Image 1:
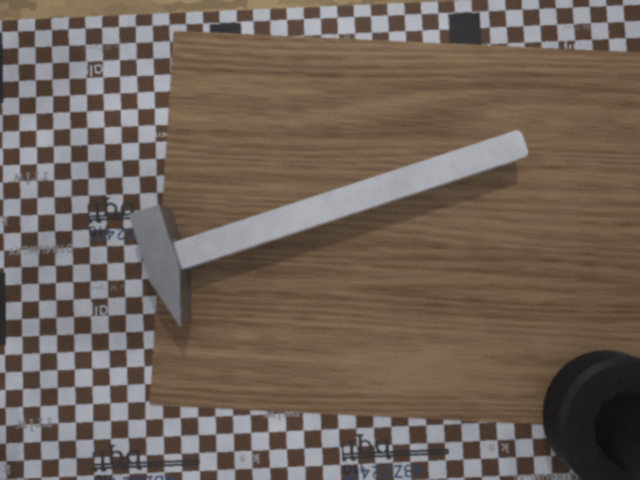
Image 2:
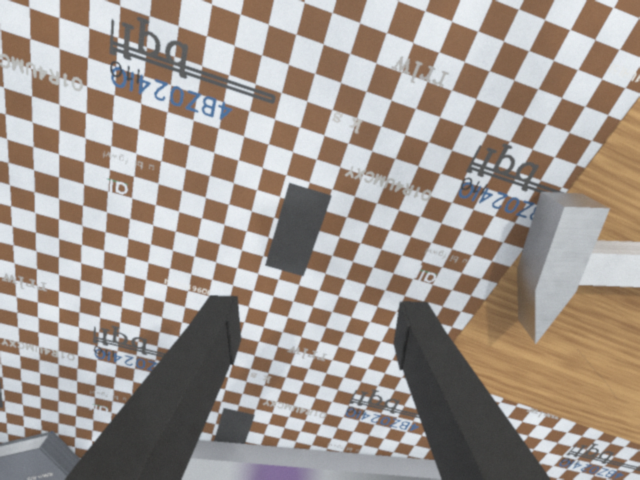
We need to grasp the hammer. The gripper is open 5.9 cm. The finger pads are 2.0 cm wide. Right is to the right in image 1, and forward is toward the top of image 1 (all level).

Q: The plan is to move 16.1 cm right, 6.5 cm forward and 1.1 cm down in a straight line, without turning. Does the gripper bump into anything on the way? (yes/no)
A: no
